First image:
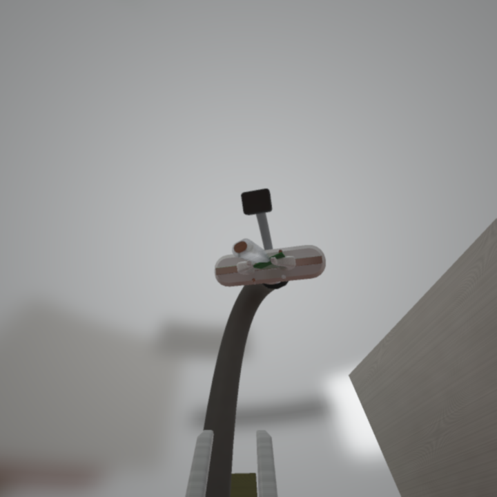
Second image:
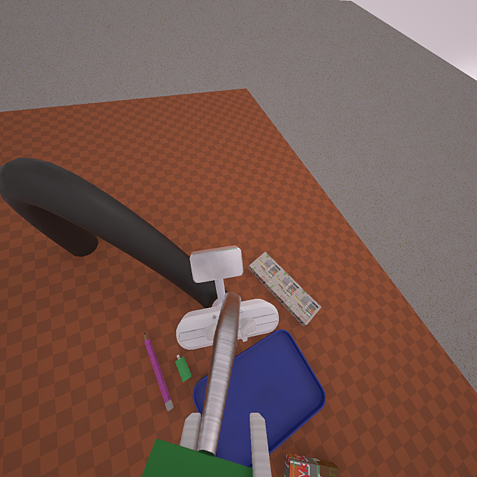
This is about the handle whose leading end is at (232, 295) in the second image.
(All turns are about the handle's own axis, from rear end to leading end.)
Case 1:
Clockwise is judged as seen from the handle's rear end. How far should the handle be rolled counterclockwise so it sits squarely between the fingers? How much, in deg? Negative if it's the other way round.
18
